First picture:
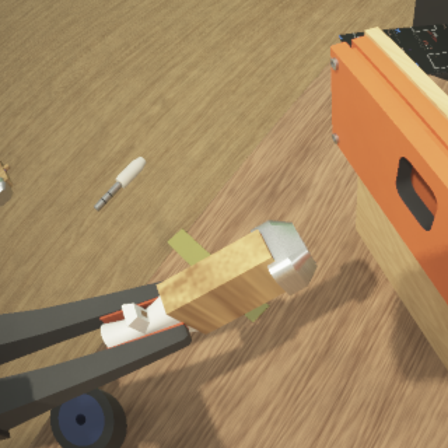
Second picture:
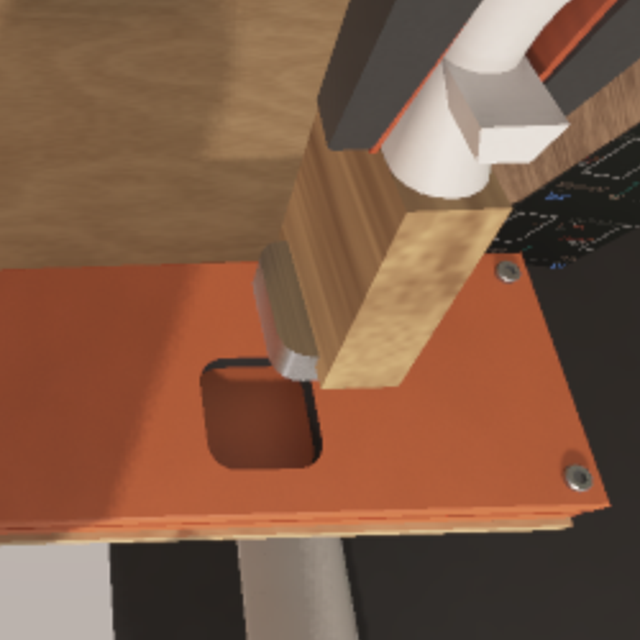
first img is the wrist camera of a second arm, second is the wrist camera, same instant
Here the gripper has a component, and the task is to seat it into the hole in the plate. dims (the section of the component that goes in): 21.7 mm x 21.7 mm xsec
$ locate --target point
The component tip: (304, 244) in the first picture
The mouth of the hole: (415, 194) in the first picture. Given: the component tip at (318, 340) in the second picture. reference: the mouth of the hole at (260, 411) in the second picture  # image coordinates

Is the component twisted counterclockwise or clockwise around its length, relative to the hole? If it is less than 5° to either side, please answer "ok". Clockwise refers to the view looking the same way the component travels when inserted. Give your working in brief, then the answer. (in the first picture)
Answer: Across its tip, its midline runs from (295, 228) to (314, 261)
Matched to the hole, that would run from (295, 228) to (314, 261)
So it's rolled about 0°
=> ok

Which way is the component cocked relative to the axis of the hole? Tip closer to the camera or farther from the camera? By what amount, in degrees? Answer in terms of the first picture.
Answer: 10° closer

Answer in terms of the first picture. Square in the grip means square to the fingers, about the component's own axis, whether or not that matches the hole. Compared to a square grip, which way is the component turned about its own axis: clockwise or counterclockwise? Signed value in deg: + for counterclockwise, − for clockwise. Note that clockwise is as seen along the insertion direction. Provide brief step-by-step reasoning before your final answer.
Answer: Across its tip, its midline runs from (295, 228) to (314, 261)
Square in the fingers, that would run from (295, 228) to (314, 261)
So it's rolled about 0°
=> 0

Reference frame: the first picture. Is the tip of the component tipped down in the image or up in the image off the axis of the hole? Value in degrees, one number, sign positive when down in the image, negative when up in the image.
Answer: -6
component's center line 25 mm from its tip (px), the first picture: (241, 279)
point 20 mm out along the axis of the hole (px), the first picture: (368, 216)
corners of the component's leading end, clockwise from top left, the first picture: (290, 219), (301, 236), (319, 268), (309, 253)
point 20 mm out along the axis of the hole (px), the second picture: (282, 383)
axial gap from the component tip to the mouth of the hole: 44.6 mm
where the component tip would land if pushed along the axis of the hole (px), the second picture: (261, 411)
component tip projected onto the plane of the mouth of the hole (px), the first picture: (414, 194)

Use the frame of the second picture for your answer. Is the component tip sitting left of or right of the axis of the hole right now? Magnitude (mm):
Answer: 0.3 mm right
